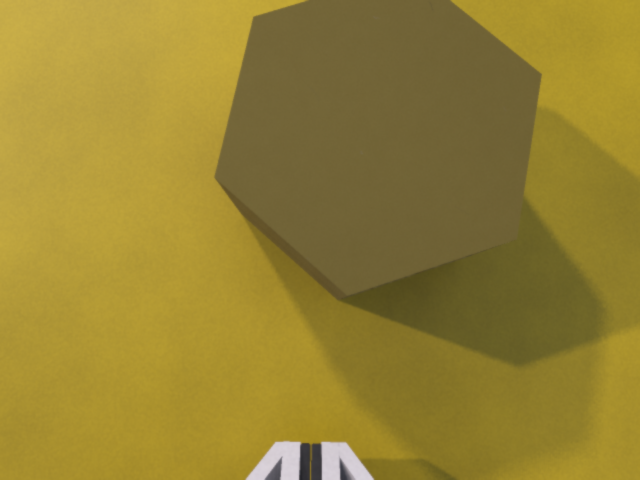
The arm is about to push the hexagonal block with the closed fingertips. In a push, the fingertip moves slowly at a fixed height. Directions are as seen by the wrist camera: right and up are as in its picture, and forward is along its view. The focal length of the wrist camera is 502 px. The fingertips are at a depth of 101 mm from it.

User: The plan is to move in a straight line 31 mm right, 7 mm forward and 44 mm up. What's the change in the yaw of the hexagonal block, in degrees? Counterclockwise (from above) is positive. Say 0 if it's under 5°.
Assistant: 19

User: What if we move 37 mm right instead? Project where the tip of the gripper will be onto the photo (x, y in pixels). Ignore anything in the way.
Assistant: (494, 454)

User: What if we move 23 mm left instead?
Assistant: (197, 454)
